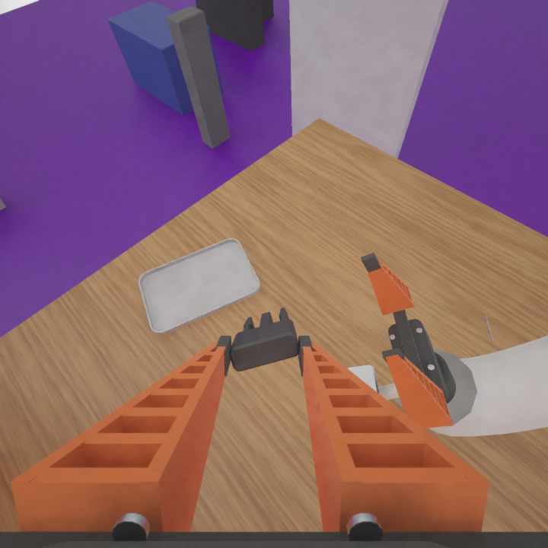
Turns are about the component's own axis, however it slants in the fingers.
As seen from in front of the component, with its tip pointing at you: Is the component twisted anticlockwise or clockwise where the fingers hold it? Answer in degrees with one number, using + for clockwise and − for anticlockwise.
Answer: +16
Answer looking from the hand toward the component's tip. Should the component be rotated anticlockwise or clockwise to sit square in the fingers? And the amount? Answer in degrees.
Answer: clockwise, 16°
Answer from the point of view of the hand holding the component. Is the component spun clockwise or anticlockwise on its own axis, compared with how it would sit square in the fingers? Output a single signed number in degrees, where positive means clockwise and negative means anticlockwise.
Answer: -16
